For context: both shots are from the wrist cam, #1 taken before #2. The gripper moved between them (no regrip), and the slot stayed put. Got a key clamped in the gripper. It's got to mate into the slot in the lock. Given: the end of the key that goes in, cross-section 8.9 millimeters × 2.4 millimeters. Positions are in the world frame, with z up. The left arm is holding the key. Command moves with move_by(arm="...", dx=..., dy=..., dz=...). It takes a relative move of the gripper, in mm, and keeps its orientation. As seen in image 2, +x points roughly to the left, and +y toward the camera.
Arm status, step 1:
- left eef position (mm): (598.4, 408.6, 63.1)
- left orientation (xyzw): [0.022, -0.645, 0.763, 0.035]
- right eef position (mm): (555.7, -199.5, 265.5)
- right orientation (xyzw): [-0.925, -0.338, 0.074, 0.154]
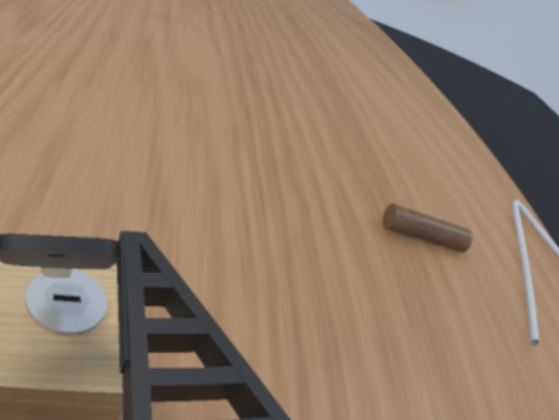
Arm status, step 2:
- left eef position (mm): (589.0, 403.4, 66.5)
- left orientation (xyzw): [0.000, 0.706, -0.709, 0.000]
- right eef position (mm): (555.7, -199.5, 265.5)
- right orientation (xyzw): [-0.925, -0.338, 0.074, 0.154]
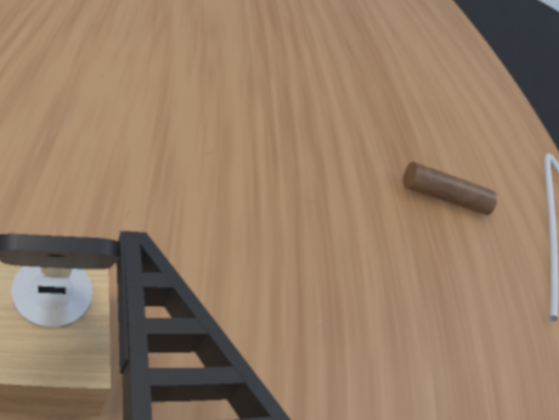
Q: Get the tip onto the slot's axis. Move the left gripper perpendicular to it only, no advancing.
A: move_by(arm="left", dx=1.0, dy=1.1, dz=0.0)

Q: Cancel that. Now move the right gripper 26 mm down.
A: move_by(arm="right", dx=0.0, dy=0.0, dz=-26.0)
